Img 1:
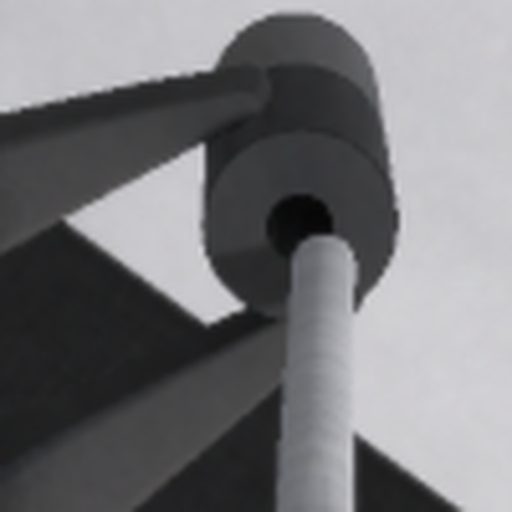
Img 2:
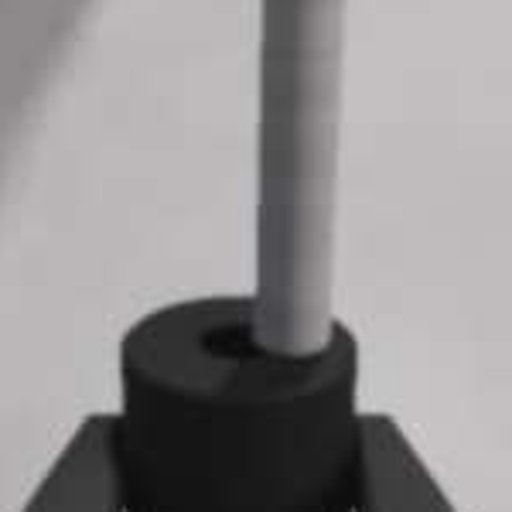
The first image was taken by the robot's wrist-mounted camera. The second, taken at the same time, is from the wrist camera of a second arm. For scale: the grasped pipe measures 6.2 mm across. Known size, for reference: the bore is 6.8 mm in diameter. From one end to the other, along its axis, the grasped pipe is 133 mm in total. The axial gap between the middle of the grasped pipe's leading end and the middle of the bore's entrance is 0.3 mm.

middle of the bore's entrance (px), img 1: (299, 227)
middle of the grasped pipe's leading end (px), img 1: (323, 264)
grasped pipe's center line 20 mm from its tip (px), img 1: (320, 345)
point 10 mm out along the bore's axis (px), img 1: (301, 261)
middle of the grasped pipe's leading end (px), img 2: (291, 336)
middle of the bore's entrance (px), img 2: (238, 341)
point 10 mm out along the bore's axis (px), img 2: (238, 228)
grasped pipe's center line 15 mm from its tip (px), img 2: (297, 166)
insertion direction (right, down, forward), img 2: [0.00, 0.90, 0.43]
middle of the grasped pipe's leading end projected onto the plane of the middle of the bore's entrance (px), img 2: (291, 339)
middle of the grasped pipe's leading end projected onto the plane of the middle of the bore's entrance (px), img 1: (323, 263)
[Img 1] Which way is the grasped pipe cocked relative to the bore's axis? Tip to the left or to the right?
right
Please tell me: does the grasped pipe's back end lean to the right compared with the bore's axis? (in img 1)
no
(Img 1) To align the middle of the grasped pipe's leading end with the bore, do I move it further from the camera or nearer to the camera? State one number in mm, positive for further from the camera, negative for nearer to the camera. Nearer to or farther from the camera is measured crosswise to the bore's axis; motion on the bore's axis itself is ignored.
-3.8
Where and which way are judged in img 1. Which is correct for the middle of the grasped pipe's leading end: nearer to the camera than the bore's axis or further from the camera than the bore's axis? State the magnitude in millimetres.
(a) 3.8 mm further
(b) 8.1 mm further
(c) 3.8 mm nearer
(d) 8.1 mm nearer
a
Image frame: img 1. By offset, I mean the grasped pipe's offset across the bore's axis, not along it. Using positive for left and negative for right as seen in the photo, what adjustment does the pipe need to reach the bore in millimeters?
+2.1 mm
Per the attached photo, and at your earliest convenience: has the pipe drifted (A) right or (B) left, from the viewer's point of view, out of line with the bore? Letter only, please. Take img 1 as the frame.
A
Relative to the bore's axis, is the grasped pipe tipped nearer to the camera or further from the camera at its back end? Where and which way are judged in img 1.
further
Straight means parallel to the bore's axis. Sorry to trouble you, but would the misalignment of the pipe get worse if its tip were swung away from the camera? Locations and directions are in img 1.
No
